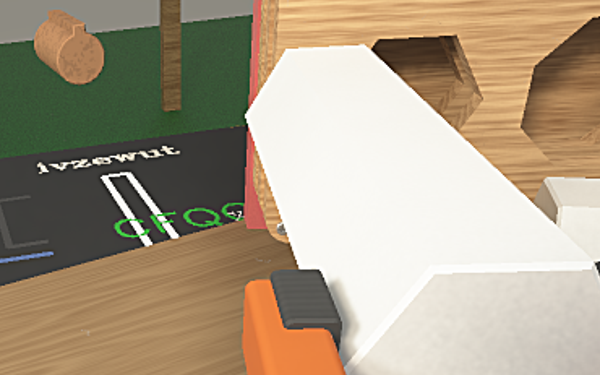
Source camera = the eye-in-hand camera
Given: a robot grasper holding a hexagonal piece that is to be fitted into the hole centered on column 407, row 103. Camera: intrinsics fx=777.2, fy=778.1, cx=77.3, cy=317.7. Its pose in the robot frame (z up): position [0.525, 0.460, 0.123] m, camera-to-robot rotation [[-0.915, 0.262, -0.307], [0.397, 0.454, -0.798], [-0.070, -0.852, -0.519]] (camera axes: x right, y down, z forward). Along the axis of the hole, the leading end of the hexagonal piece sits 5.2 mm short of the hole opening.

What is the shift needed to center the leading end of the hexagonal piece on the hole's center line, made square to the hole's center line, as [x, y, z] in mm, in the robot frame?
[-22.4, 11.8, -0.4]

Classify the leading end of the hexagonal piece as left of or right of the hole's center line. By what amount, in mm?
left, 25 mm

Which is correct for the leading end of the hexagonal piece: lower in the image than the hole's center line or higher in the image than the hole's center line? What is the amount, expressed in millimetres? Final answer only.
lower, 1 mm
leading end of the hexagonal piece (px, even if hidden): (318, 111)

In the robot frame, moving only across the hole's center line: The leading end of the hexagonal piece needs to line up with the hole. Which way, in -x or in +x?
-x
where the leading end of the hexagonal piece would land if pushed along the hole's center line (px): (315, 106)

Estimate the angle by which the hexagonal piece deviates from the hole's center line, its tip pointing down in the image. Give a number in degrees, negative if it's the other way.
0

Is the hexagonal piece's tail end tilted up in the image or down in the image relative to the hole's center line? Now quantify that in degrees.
0°
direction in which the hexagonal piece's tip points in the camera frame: [0.07, -0.52, 0.85]
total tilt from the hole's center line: 0°
